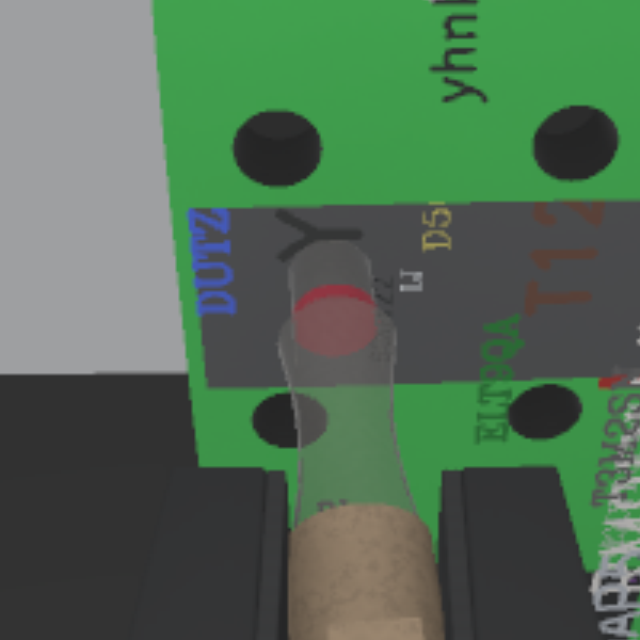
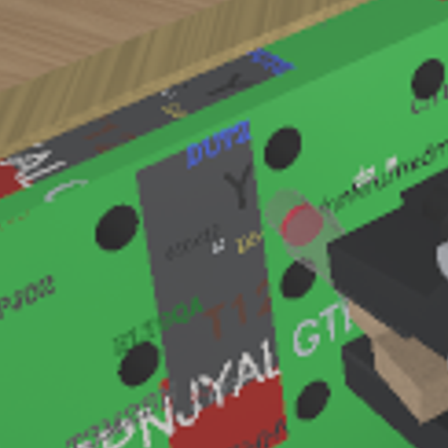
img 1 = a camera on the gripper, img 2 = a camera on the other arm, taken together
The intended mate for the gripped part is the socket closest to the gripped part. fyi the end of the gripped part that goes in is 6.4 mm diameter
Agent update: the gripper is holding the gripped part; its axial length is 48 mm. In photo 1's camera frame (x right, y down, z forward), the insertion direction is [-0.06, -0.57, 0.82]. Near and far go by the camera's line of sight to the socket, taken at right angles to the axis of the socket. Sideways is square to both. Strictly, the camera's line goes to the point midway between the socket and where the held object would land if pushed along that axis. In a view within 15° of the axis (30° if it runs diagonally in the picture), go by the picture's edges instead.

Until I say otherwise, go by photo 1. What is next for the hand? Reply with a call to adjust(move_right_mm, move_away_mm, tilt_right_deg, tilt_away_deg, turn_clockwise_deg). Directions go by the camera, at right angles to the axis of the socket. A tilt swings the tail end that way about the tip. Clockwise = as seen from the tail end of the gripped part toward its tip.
adjust(-4.2, -6.2, -3, -6, 0)
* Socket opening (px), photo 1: (277, 149)
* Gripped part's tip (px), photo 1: (330, 268)
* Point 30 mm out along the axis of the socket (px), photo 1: (271, 396)
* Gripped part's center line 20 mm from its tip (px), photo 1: (349, 467)
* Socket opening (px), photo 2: (283, 148)
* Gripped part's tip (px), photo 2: (282, 206)
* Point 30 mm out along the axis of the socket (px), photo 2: (405, 225)
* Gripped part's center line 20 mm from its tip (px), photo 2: (352, 272)
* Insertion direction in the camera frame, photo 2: [-0.65, -0.26, 0.71]
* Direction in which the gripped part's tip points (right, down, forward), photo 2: [-0.57, -0.33, 0.76]
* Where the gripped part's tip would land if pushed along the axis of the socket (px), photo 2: (252, 186)
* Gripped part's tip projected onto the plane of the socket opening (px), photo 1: (328, 213)
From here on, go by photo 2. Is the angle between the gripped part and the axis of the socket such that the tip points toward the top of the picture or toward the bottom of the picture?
Up
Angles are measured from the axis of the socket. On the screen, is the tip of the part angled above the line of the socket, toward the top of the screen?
Yes
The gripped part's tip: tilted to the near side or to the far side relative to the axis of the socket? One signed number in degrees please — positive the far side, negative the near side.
2
